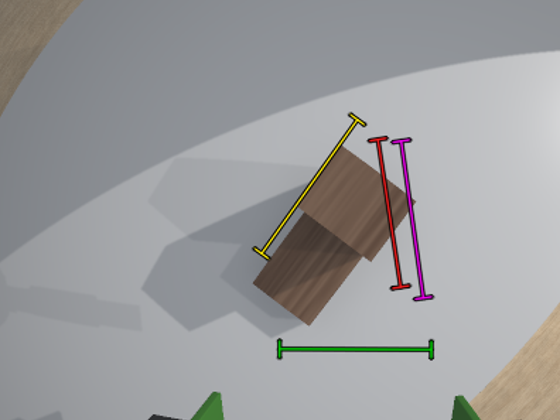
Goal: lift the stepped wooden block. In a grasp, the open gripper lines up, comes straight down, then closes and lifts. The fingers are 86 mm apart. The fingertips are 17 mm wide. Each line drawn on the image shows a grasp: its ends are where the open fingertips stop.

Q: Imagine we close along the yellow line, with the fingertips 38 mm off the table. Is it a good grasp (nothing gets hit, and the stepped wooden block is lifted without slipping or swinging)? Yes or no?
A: Yes
